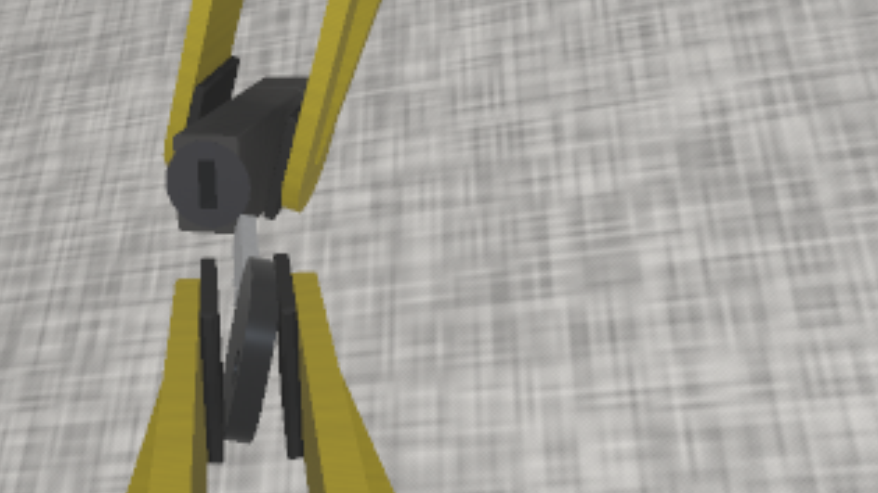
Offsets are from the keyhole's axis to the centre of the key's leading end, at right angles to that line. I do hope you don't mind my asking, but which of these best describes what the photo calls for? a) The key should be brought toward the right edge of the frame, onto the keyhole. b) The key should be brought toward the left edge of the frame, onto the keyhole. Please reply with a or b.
b

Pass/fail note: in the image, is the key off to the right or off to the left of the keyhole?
Off to the right

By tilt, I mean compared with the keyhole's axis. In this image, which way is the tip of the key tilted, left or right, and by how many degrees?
Left, 20 degrees

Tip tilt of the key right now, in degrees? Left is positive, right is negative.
+20°

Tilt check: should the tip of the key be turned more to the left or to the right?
right

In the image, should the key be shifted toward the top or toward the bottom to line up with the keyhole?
Toward the top

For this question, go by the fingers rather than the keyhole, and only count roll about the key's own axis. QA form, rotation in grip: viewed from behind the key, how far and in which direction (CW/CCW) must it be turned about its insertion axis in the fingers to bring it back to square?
14° CCW

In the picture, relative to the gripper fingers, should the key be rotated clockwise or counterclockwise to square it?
It should be rotated counterclockwise.

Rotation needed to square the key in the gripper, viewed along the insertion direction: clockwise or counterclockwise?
Counterclockwise

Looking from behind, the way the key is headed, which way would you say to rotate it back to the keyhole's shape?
Counterclockwise.

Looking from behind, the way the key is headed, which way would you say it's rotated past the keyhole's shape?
Clockwise.

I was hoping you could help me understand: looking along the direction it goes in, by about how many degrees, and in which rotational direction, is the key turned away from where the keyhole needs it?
14° clockwise
